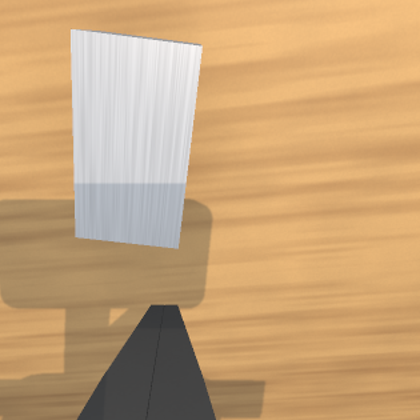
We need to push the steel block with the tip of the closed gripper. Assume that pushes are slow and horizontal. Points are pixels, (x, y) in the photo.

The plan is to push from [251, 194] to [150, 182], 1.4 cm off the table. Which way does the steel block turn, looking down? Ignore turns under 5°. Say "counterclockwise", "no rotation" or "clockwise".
clockwise
